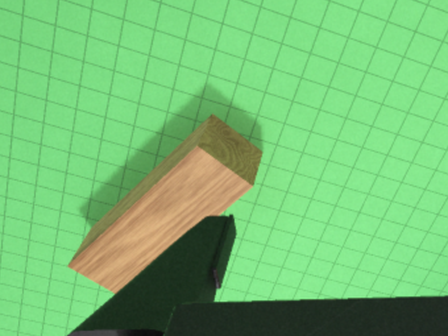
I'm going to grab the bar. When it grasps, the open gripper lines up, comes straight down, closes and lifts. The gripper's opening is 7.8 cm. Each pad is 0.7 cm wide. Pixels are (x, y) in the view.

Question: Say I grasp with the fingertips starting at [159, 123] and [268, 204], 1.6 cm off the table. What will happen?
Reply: It's held firmly, and lifts cleanly.
